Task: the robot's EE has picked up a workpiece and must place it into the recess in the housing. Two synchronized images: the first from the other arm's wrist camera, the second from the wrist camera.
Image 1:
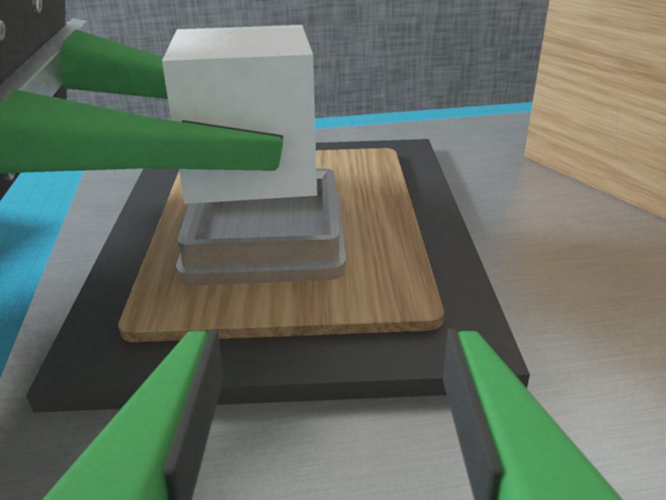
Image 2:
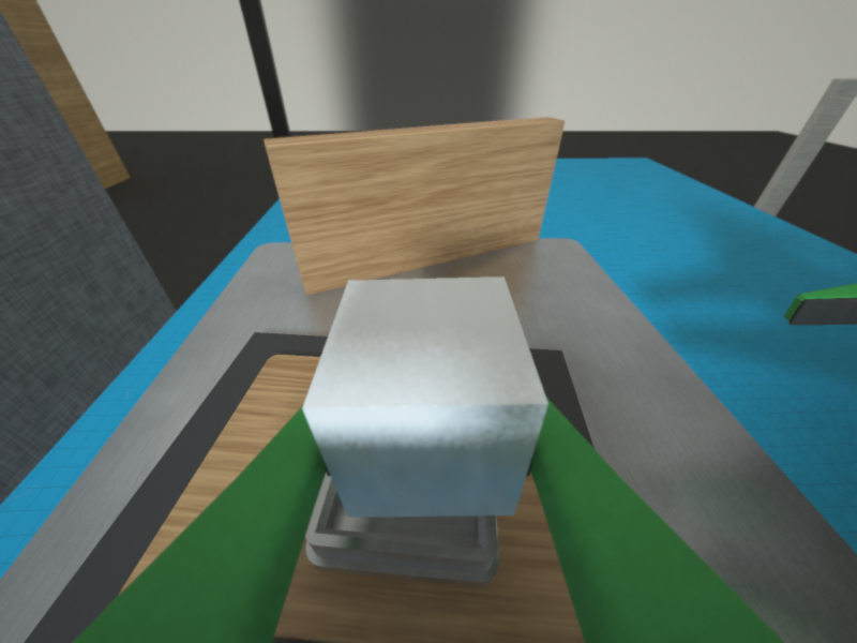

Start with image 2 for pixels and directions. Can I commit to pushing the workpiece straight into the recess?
No. Roll the workpiece 5° clockwise, as seen from its upper end. Shift the workpiece 6.3 mm left and 3.1 mm away from the camera. Then slide it straight in.
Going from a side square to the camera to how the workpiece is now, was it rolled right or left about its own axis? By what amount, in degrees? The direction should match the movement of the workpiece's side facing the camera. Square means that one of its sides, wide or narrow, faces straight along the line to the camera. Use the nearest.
2° left
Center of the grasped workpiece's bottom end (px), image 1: [251, 172]
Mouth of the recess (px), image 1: [262, 202]
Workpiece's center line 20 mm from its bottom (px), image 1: [245, 114]
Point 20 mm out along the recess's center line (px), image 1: [257, 150]
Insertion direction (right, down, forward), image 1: [0.02, 0.84, 0.55]
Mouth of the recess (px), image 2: [410, 459]
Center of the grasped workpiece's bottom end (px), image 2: [430, 441]
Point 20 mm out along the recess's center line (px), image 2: [408, 422]
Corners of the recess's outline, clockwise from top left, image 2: [360, 400], [474, 408], [479, 540], [323, 525]
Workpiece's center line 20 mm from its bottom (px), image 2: [428, 397]
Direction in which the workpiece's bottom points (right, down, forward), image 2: [0.03, 0.79, 0.62]
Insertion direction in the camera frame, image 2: [-0.01, 0.78, 0.63]
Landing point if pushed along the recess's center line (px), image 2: [429, 467]
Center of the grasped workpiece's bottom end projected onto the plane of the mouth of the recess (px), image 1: [255, 211]
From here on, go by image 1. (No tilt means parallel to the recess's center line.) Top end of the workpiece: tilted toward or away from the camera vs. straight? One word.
away
